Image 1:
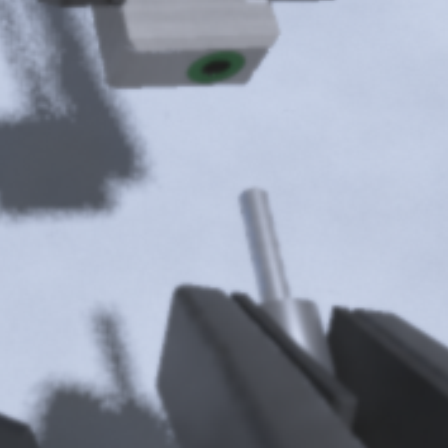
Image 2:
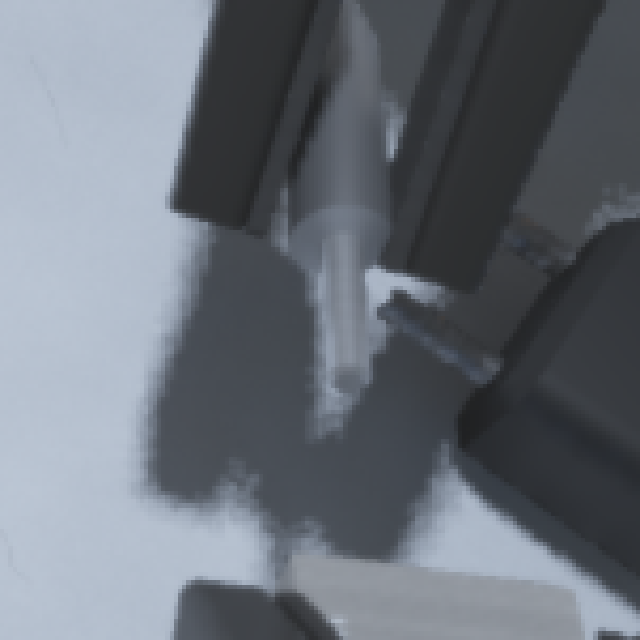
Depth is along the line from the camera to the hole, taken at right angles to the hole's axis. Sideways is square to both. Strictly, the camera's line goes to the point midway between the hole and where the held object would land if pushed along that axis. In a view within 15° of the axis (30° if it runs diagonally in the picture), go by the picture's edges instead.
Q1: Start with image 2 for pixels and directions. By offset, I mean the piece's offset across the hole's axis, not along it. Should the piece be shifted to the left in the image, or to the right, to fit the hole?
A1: It should be shifted to the left.
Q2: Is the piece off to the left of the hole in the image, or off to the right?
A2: It's off to the right.
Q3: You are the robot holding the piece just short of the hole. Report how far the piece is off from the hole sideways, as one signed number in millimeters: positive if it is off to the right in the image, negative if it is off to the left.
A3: +1.2 mm
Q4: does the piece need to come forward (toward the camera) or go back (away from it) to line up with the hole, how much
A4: back, 1.5 mm
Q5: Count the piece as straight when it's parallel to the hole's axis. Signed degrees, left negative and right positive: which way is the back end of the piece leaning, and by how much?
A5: +4°
